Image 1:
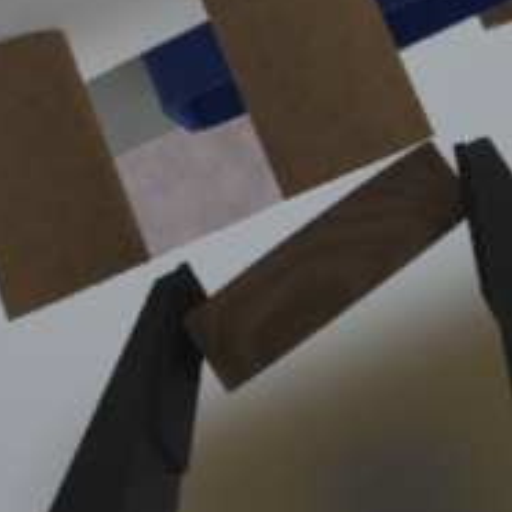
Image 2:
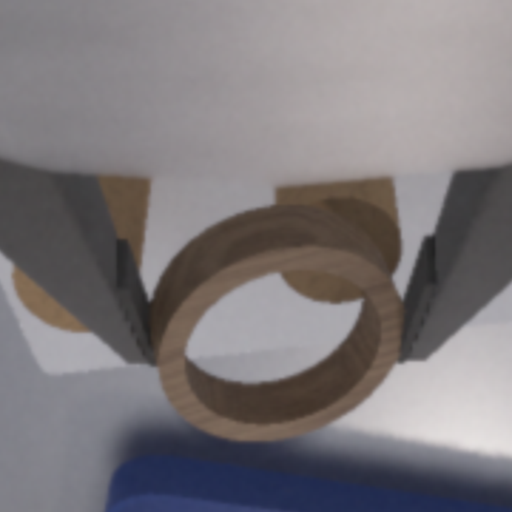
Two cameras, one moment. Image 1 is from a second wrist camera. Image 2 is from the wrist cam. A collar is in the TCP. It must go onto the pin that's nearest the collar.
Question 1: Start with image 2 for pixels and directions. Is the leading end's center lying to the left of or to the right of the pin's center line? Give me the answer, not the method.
Left
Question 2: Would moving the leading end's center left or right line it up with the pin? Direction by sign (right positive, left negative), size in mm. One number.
11.8
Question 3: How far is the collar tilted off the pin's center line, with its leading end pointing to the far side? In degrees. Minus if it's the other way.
-0.9
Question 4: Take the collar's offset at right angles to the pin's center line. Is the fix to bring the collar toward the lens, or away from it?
Toward the lens, 7.5 mm.
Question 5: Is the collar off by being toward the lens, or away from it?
Away from the lens, 7.5 mm.
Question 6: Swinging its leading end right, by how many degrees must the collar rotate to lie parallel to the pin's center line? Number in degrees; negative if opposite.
12.6
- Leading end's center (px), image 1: (308, 229)
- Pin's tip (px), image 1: (359, 168)
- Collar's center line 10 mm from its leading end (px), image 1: (352, 293)
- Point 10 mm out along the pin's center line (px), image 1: (392, 243)
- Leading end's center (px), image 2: (269, 310)
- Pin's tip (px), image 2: (338, 253)
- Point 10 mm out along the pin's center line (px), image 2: (341, 293)
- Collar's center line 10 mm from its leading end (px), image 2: (283, 350)
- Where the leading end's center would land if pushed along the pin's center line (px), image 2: (269, 292)
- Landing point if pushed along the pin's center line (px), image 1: (294, 197)
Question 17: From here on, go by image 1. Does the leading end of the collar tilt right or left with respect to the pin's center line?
Left
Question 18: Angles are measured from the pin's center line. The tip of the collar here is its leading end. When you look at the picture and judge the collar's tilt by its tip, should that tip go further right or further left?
The tip should go further right.
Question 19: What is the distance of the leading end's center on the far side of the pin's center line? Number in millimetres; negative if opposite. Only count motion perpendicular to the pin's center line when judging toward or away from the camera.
10.4
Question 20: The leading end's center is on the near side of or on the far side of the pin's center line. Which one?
Far side
